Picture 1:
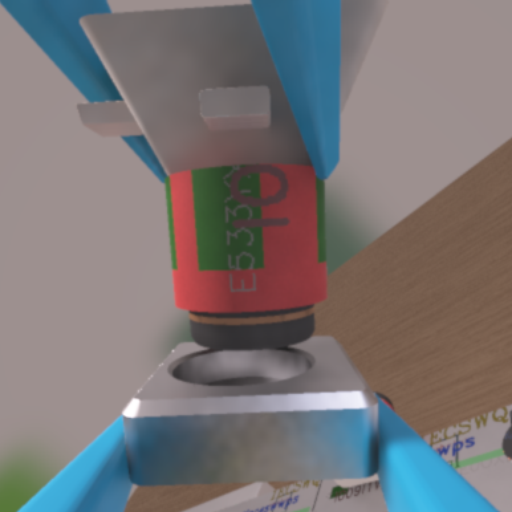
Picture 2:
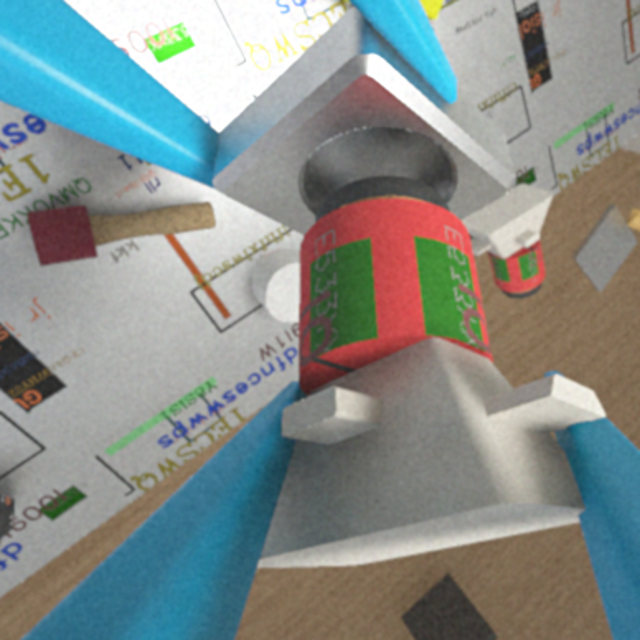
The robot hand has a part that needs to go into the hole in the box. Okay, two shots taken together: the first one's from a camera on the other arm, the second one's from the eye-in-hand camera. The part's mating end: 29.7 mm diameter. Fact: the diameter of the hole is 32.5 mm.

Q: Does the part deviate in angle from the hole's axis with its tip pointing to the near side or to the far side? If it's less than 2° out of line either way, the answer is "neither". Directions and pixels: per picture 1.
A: neither
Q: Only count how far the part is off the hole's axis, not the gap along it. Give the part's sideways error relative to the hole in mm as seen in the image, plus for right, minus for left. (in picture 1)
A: +3.1 mm
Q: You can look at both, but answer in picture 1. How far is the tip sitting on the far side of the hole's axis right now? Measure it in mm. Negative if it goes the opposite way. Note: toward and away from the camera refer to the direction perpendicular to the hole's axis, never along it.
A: +3.6
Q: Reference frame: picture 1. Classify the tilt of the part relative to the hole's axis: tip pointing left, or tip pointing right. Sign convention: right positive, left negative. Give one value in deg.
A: 0
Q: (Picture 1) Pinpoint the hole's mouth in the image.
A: (241, 361)
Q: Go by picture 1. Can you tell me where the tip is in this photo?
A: (253, 335)
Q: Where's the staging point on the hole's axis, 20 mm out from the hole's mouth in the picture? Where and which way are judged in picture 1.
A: (236, 277)
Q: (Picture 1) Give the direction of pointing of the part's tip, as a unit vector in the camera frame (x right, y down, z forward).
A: [0.05, 0.98, 0.18]
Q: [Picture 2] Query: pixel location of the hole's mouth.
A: (379, 186)
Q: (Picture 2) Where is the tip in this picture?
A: (383, 219)
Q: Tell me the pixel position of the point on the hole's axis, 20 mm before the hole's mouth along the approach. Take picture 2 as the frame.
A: (385, 264)
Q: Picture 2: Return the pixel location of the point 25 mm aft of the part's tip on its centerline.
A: (392, 320)
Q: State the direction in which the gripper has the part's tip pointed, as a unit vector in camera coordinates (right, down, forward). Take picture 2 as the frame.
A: [-0.10, -0.85, 0.51]
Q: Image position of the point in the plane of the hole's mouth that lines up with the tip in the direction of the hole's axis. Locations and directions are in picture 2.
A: (381, 200)
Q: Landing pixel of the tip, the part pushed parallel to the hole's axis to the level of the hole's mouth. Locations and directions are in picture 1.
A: (254, 357)
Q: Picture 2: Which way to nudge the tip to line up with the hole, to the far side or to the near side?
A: near side
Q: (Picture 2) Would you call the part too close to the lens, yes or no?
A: No
